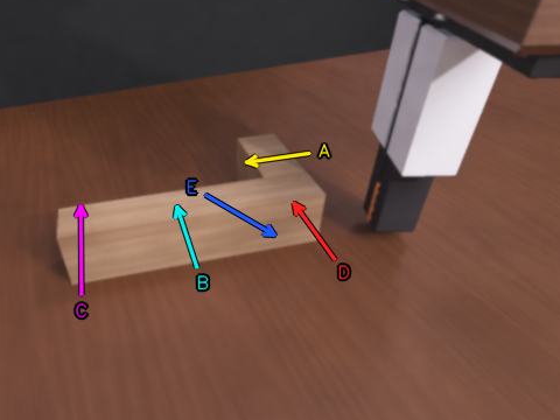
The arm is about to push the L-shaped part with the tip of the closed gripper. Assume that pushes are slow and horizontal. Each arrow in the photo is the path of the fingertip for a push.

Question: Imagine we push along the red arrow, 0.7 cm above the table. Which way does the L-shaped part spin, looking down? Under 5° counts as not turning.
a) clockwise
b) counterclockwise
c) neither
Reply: b

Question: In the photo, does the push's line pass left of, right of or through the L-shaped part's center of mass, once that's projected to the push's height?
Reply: Right of it

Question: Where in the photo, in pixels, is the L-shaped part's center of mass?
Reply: [216, 210]

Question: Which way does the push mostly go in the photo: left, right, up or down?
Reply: up
